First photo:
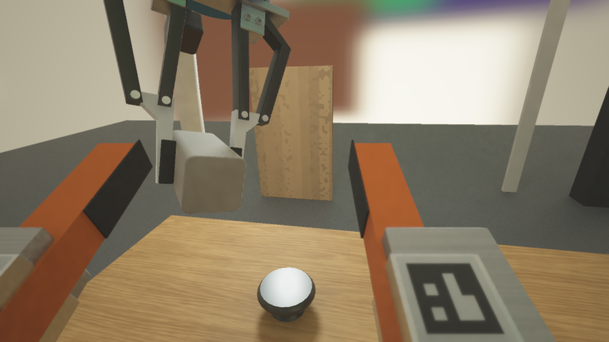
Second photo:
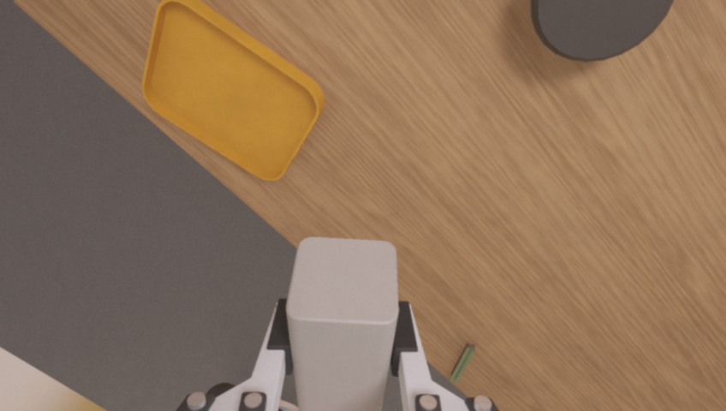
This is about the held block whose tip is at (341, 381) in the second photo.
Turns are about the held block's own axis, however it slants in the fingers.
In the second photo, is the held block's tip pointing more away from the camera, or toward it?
Away

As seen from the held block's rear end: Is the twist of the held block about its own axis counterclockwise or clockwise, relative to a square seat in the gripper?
Clockwise

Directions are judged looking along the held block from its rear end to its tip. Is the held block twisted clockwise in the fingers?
Yes

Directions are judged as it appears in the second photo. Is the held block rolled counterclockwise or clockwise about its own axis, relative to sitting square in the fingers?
Clockwise

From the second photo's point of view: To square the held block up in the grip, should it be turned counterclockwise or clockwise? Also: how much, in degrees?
Counterclockwise, 2.3 degrees
